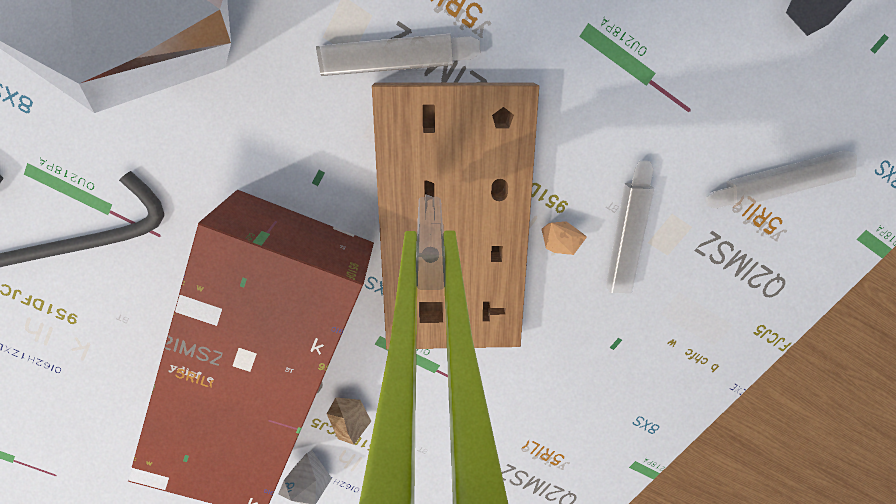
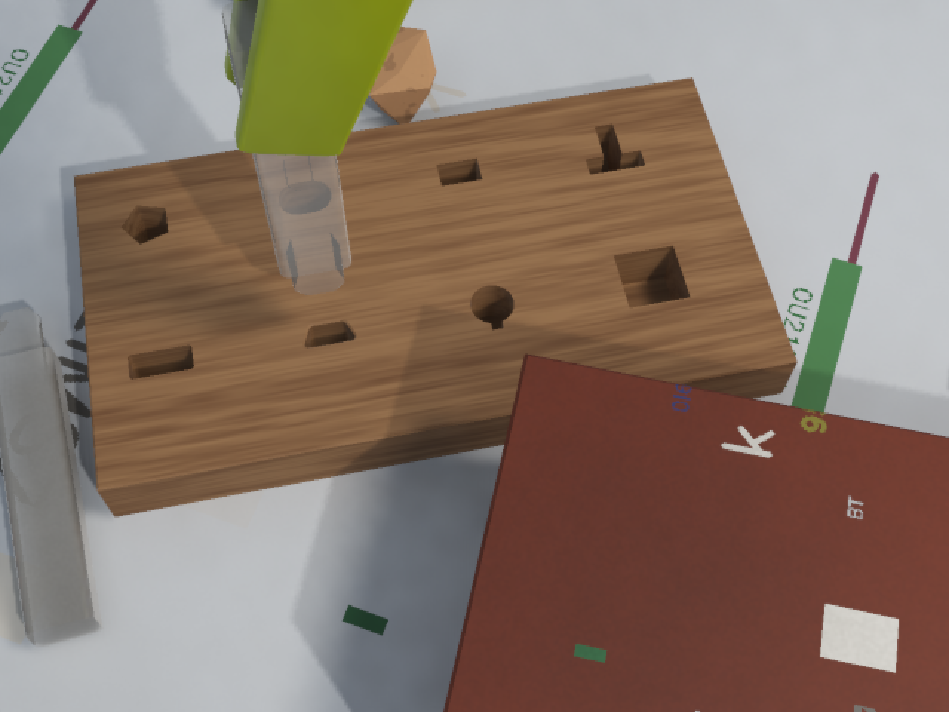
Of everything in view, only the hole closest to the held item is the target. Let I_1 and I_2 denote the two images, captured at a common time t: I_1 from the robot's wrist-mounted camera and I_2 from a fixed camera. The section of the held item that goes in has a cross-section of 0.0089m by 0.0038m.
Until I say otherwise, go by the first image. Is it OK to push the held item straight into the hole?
Yes. It's lined up and straight, so guide it straight in.
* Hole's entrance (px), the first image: [429, 190]
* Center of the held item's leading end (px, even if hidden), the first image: [429, 202]
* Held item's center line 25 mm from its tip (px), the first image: [430, 223]
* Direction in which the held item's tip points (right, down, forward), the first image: [-0.04, -0.40, 0.91]
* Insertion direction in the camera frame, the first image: [-0.04, -0.40, 0.91]
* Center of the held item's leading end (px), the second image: [320, 288]
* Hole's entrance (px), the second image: [328, 332]
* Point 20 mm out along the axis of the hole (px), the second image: [318, 276]
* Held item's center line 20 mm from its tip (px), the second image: [308, 224]
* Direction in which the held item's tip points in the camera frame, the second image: [-0.01, 0.47, 0.89]
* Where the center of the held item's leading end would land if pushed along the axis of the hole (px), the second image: [328, 332]
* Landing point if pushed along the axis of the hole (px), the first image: [429, 190]
